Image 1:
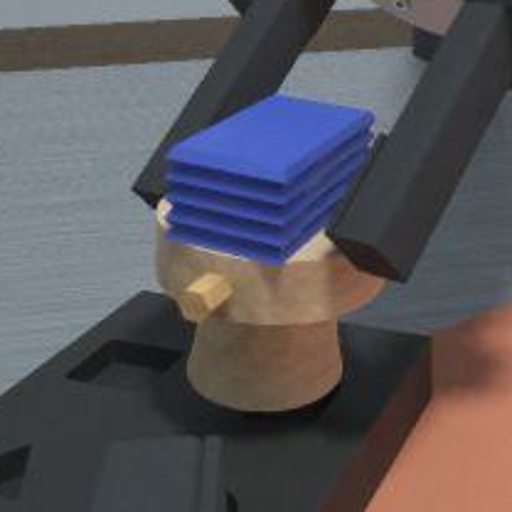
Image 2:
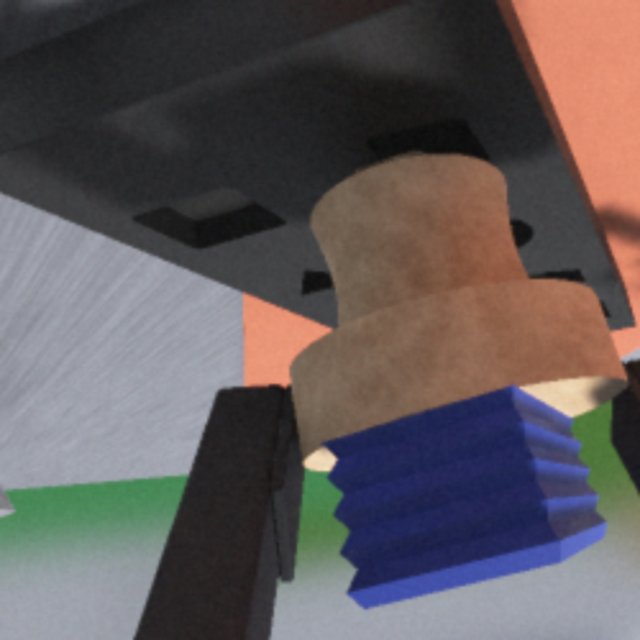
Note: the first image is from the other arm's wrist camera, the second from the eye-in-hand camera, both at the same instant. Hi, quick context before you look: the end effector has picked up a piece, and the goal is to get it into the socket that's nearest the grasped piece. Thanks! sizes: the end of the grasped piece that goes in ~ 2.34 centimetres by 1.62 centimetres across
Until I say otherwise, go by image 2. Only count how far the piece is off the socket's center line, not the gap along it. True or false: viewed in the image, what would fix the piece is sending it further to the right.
True
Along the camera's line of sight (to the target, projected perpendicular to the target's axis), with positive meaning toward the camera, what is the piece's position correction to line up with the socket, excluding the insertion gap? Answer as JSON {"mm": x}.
{"mm": 4}
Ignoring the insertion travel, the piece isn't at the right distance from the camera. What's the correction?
Bring it closer to the camera.
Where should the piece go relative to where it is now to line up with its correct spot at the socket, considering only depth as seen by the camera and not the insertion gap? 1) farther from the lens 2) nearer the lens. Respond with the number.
2
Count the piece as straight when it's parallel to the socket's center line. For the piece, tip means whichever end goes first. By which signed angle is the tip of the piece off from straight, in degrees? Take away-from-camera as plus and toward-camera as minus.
+2°
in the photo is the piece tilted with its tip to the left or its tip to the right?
left
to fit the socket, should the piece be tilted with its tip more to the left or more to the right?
right
